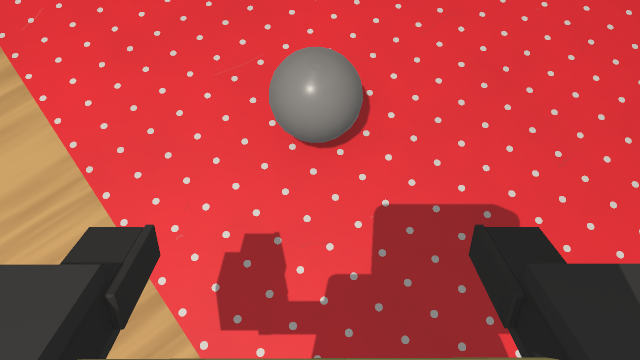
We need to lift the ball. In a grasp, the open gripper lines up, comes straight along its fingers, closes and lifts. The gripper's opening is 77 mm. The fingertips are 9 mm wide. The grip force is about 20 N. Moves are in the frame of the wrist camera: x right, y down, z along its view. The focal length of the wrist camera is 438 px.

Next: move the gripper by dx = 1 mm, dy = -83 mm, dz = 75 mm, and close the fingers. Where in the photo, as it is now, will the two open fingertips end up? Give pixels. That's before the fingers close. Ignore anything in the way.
(226, 16) and (411, 17)

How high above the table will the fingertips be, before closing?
54 mm

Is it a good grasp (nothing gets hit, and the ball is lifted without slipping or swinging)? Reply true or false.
false

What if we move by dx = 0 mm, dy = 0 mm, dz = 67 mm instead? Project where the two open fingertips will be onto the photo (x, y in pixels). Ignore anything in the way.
(220, 216) and (413, 216)

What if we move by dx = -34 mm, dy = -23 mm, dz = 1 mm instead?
(21, 147) and (332, 147)
